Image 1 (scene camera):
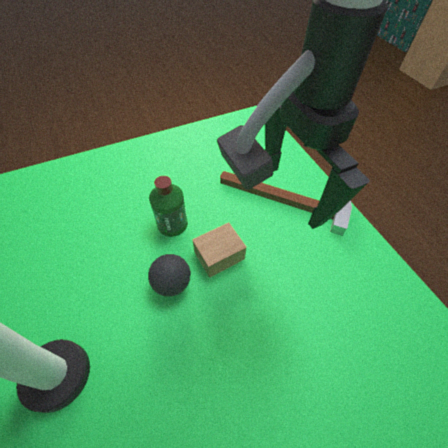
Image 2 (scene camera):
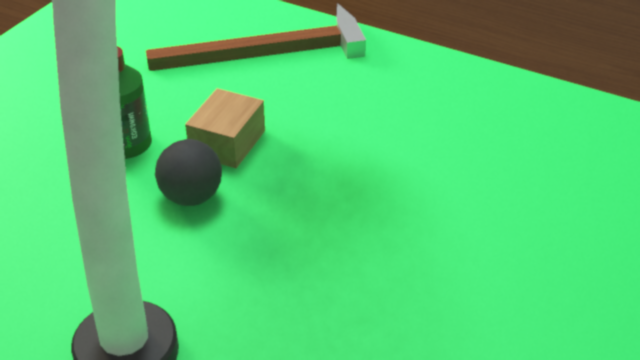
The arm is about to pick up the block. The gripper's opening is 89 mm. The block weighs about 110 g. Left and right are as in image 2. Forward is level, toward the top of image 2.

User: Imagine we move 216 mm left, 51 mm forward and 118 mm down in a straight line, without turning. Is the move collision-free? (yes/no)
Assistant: yes
